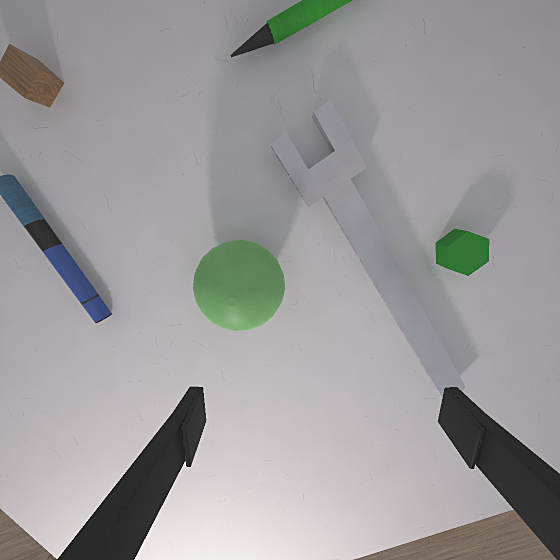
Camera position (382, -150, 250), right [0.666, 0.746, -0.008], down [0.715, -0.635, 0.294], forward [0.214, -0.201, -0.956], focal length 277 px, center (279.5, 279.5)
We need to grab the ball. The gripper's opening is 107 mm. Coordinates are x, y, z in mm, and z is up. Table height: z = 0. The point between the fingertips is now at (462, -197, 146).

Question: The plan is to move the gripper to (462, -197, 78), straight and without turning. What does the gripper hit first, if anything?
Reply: Nothing

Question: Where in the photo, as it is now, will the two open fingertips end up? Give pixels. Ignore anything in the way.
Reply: (231, 332) and (386, 332)

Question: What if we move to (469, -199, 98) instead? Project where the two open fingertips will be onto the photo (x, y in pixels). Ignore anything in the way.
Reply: (230, 356) and (400, 357)

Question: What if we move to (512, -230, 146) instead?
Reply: (229, 497) and (436, 498)
